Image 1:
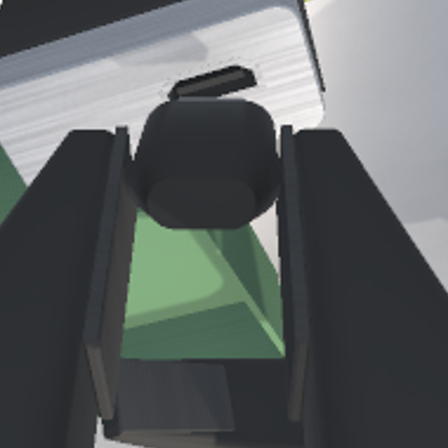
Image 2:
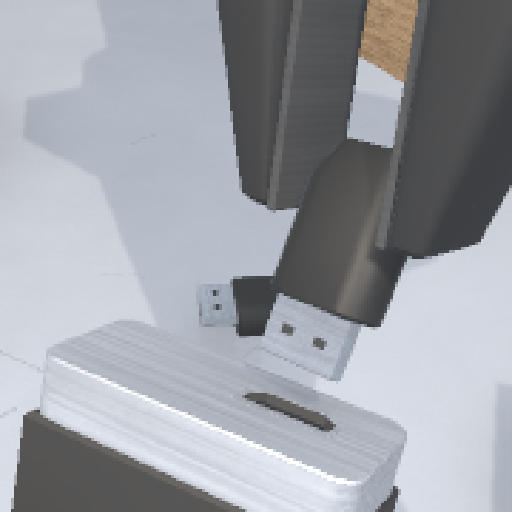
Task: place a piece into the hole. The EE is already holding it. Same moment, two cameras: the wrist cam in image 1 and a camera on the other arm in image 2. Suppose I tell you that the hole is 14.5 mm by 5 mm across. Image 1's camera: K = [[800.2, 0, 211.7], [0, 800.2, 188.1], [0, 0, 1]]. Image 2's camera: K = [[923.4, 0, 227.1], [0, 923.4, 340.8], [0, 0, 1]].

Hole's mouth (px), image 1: (210,85)
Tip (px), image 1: (212,111)
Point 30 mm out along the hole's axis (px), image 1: (215,209)
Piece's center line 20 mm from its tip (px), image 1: (206,160)
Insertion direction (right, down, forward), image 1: [-0.02, -0.64, 0.76]
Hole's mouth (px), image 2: (290,409)
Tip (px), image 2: (301,365)
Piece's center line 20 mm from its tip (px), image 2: (349,237)
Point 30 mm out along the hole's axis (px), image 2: (336,219)
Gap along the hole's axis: 7.5 mm
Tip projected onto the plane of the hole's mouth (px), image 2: (291,410)
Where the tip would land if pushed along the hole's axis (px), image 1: (211,85)
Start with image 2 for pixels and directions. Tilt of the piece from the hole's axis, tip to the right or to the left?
Left
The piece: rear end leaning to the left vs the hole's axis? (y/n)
No
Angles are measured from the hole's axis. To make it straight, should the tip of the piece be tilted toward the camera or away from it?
The tip should be tilted 15° away from the camera.
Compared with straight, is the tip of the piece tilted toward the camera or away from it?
The tip is tilted 15° toward the camera.
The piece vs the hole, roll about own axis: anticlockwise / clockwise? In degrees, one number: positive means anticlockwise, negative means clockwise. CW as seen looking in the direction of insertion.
-17
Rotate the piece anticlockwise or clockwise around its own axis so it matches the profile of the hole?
Anticlockwise
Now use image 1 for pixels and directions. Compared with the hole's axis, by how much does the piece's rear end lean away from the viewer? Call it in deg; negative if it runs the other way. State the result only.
-16
